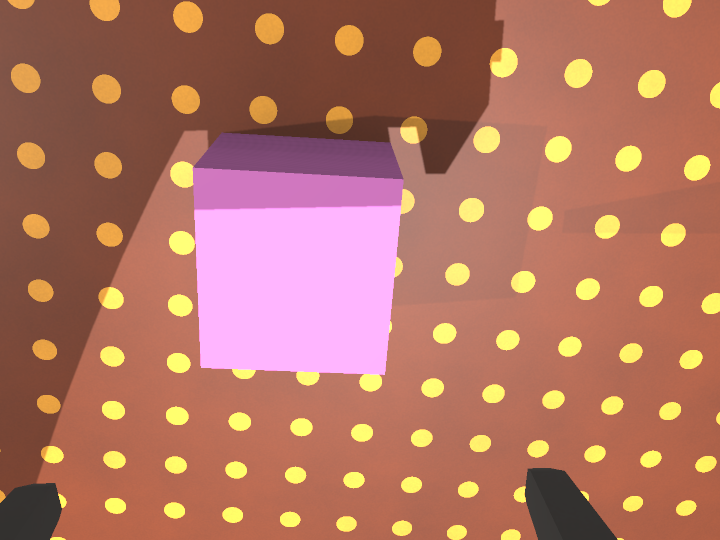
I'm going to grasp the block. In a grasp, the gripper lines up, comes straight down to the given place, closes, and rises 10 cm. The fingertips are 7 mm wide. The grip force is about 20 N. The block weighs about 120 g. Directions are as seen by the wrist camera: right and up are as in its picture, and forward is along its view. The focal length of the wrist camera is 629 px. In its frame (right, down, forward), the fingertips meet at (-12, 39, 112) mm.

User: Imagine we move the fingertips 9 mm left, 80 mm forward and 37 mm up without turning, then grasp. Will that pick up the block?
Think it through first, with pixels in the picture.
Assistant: Open fingertips: (155, 279) and (427, 273)
Their height above the table: 24 mm
Way in: clear.
The fingers overlap it by 19 mm from their tips.
Width at the pads: 53 mm
Once gripped, the pads press on it about 5° from head-on.
Weight: about 120 g
Center of mass: (300, 249), 8 mm horizontally from the middle of where it's gripped
The pads can hold that.
Answer: Yes.

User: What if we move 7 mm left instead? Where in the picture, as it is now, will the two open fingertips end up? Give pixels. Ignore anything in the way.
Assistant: (20, 496) and (488, 481)

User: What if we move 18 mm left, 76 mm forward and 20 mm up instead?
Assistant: (120, 335) and (398, 328)

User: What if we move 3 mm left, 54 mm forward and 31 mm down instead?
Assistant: (144, 539) and (460, 529)

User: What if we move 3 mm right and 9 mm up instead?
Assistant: (76, 447) and (543, 433)
